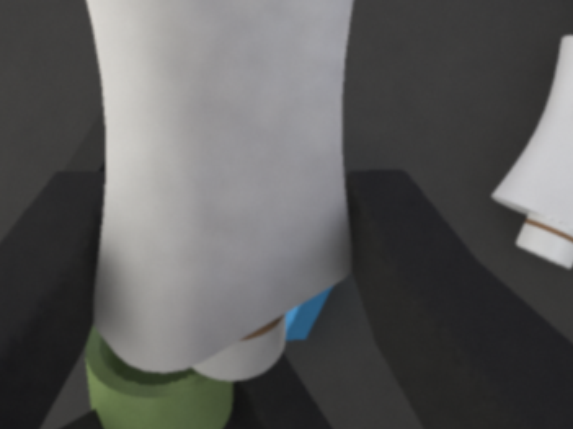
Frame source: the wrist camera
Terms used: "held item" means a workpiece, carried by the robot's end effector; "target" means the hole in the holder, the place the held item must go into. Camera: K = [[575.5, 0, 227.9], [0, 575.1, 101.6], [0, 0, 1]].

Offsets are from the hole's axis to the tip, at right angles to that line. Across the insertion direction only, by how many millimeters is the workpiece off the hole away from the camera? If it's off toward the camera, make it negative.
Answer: -2.5 mm
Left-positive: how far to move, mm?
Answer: 11.2 mm
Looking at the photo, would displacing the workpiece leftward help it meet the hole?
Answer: Yes
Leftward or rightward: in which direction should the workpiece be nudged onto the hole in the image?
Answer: Leftward
